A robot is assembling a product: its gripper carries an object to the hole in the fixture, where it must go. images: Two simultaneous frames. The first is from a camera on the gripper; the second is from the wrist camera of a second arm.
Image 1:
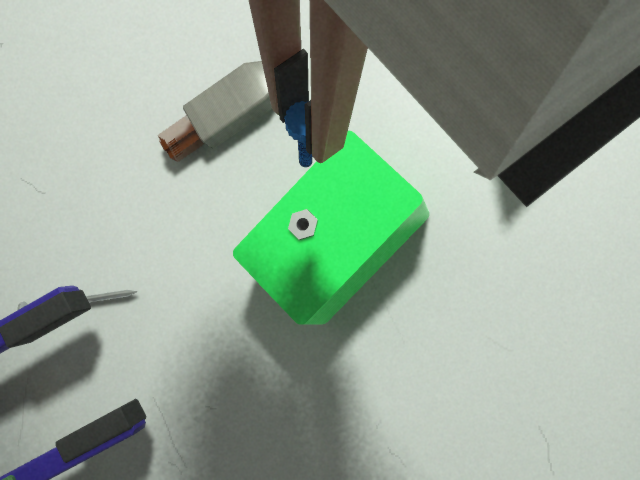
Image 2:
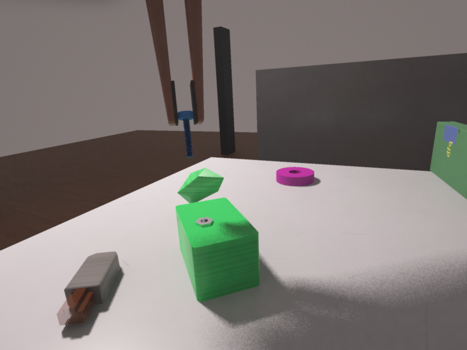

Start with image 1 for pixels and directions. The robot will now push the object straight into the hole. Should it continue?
No. Tilt the object's tail end 13 degrees to the left and 10 degrees toward the bottom of the picture, pivoting on its tip. Move the object 10.0 mm to the left and 12.8 mm toward the bottom of the picture. Then slide it straight in.
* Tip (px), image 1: [305, 161]
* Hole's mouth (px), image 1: [302, 224]
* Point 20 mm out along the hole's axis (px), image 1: [286, 215]
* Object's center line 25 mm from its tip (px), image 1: [304, 121]
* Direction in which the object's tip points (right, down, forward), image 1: [-0.01, 0.29, 0.96]
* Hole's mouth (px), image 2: [204, 220]
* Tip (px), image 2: [189, 157]
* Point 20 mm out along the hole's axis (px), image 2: [201, 187]
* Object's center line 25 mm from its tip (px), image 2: [185, 115]
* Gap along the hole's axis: 34.7 mm
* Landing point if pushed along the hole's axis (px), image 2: [195, 211]
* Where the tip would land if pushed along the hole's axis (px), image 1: [331, 185]
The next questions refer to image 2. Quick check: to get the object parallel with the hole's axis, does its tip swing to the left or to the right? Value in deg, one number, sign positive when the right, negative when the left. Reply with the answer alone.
-1
